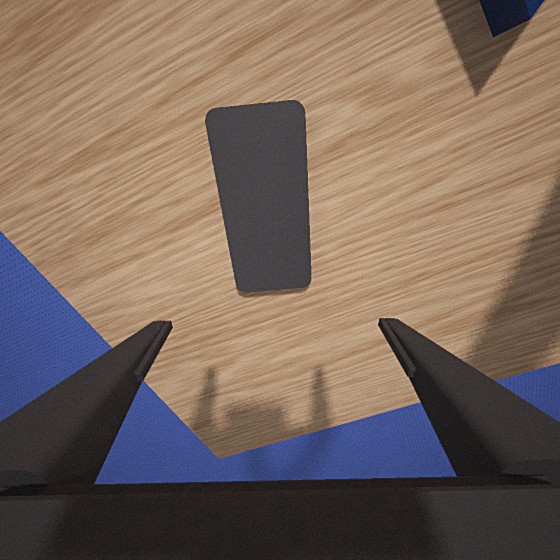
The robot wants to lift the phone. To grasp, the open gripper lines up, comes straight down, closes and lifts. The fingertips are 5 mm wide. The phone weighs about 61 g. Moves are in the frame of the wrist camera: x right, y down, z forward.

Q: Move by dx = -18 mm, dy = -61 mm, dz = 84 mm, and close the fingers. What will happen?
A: It's held firmly, and lifts cleanly.

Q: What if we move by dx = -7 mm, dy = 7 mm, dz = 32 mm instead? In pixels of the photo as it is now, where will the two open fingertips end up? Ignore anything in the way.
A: [182, 326] and [346, 324]

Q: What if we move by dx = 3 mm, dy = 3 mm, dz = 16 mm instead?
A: [190, 324] and [373, 322]

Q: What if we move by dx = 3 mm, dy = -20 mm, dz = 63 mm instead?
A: [212, 280] and [349, 279]

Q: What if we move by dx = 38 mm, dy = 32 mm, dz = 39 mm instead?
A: [259, 364] and [415, 362]

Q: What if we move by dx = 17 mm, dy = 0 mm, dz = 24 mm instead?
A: [218, 316] and [391, 314]

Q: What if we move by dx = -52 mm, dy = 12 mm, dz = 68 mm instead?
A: [139, 325] and [274, 323]

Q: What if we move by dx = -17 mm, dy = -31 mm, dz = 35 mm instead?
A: [168, 264] and [329, 262]
